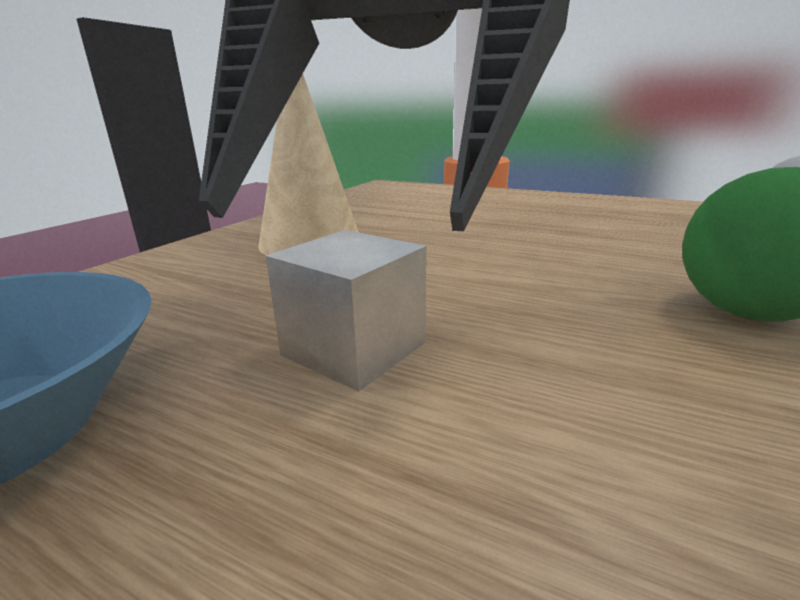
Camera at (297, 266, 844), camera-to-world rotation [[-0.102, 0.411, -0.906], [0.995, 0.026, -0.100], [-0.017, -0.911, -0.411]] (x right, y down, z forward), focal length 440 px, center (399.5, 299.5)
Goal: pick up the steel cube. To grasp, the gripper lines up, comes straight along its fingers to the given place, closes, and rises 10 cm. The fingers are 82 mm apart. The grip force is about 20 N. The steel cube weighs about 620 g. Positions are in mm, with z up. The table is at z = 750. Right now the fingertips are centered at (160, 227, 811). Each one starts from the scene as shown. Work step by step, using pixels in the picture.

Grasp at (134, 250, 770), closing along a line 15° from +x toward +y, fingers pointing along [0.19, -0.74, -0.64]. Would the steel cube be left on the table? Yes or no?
Open fingertips: (389, 267) and (423, 353)
Their height above the table: 20 mm
Way in: clear.
The fingers overlap it by 16 mm from their tips.
They meet a corner or a slope.
That's too steep for friction to hold.
Answer: Yes

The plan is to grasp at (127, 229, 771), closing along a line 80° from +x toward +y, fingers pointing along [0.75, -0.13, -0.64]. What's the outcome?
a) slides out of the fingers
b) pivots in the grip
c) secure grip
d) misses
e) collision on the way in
Open fingertips: (269, 282) and (450, 299)
Their height above the table: 21 mm
Way in: clear.
The fingers overlap it by 24 mm from their tips.
Width at the pads: 45 mm
Once gripped, the pads press on it about 10° from head-on.
Weight: about 620 g
Center of mass: (351, 302)
The pads can hold that.
Answer: c

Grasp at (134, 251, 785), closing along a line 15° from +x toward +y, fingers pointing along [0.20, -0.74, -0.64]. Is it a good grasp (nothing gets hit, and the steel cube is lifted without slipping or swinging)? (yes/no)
Open fingertips: (390, 237) and (428, 310)
Their height above the table: 35 mm
Way in: clear.
The fingers overlap it by 11 mm from their tips.
They meet a corner or a slope.
That's too steep for friction to hold.
Answer: no
